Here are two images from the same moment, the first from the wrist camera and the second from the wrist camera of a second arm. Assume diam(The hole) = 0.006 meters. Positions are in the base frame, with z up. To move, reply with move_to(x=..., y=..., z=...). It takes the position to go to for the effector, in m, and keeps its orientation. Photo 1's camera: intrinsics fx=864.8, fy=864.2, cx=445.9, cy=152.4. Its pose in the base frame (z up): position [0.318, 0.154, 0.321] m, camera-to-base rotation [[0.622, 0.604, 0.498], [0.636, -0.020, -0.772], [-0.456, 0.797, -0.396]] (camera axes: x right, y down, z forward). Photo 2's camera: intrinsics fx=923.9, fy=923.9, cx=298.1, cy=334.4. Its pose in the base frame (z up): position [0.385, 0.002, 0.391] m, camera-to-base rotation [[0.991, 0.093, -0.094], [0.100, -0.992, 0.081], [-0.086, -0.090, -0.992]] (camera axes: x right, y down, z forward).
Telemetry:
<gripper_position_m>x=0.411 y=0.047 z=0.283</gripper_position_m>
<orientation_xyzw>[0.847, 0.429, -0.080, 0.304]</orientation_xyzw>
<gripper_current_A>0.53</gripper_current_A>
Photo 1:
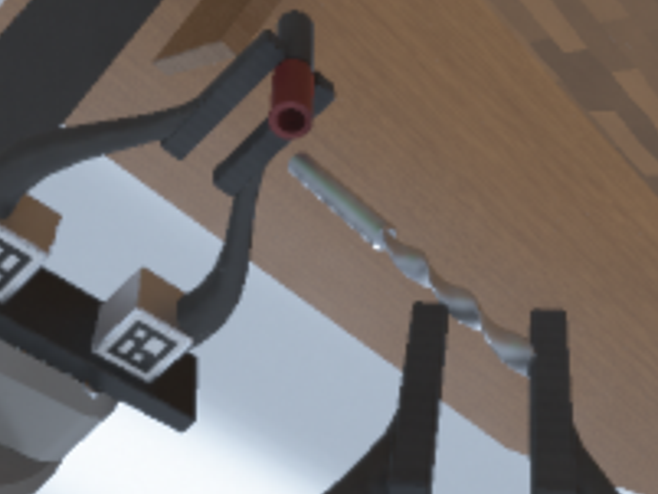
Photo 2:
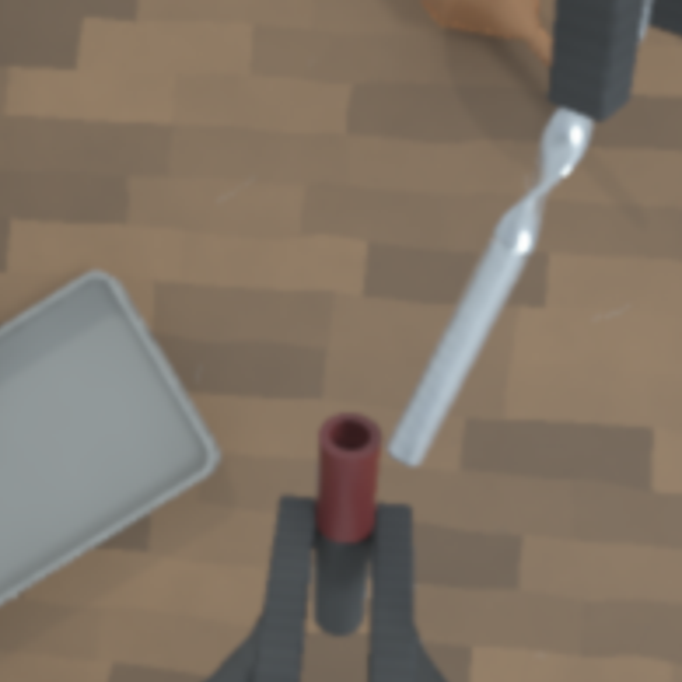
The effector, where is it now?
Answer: x=0.411 y=0.047 z=0.283
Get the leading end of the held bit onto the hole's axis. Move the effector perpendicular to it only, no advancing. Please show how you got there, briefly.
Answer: Now at x=0.411 y=0.047 z=0.283
Move by x=-0.007 y=0.004 z=-0.004
x: 0.411 - 0.007 = 0.404
y: 0.047 + 0.004 = 0.051
z: 0.283 - 0.004 = 0.279
=> move_to(x=0.404, y=0.051, z=0.279)
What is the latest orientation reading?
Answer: [0.847, 0.429, -0.080, 0.304]
